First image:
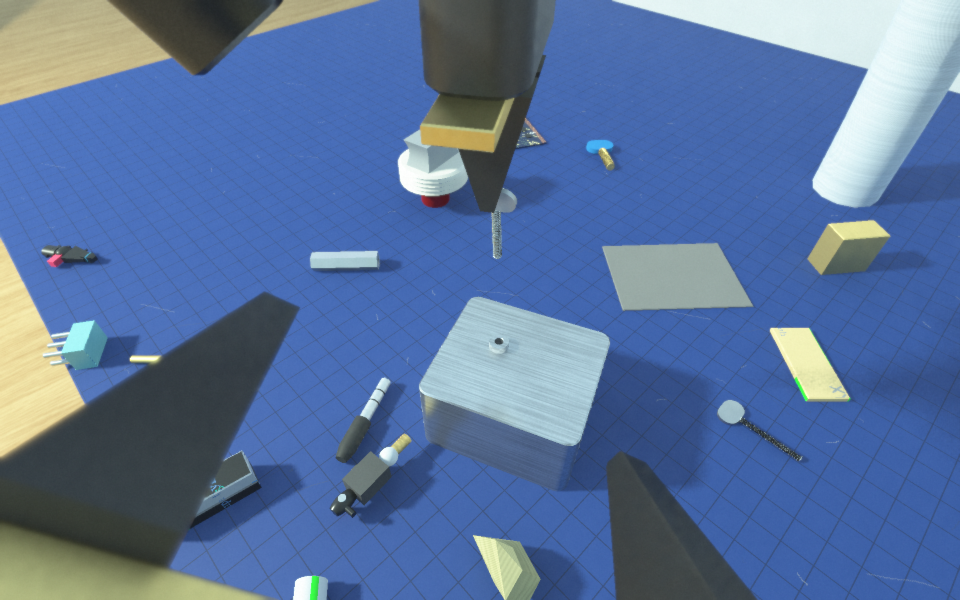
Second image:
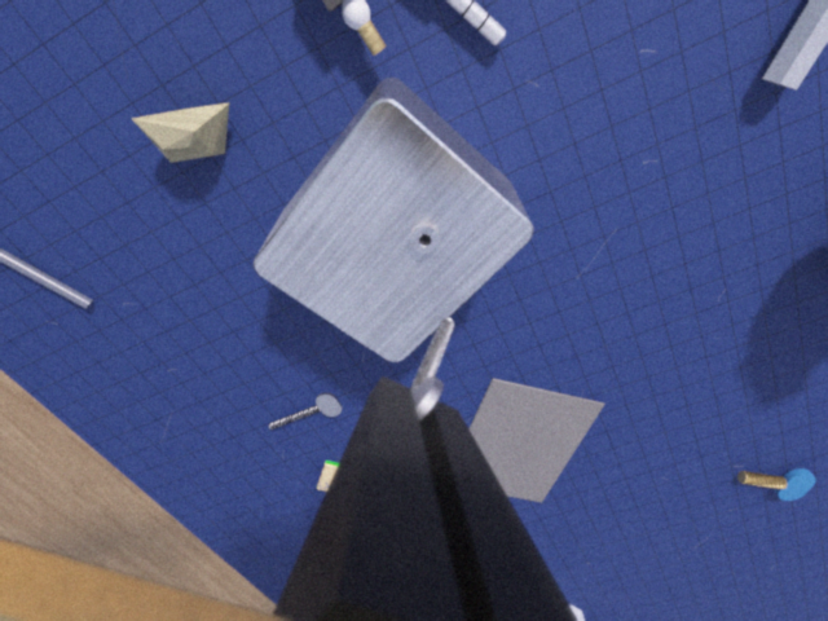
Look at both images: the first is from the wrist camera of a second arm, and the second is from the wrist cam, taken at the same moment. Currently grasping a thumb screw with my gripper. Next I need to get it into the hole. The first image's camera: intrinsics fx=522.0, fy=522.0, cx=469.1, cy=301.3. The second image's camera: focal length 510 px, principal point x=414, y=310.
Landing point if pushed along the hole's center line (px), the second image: x=438, y=238
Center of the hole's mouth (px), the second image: x=425, y=240
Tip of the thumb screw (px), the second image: x=447, y=323
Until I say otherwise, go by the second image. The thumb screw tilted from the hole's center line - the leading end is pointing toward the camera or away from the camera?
Away
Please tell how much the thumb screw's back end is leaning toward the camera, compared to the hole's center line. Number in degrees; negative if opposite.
9
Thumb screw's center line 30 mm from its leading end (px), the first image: x=496, y=214
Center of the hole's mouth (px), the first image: x=499, y=341
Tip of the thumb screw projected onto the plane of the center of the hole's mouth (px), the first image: x=494, y=334
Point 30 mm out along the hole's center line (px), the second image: x=427, y=280
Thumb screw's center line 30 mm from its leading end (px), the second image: x=422, y=382
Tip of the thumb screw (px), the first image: x=497, y=255
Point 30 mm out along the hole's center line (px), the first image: x=501, y=301
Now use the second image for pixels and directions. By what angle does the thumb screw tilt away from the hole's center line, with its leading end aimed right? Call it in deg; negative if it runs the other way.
13
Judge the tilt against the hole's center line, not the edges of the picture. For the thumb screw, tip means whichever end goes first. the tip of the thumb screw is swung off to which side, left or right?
right
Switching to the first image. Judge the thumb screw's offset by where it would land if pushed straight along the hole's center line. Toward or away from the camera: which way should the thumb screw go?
Toward the camera
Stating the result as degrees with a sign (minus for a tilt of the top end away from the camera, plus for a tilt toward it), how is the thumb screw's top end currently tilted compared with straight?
+16°
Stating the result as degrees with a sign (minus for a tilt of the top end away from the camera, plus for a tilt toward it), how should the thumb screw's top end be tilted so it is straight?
-16°
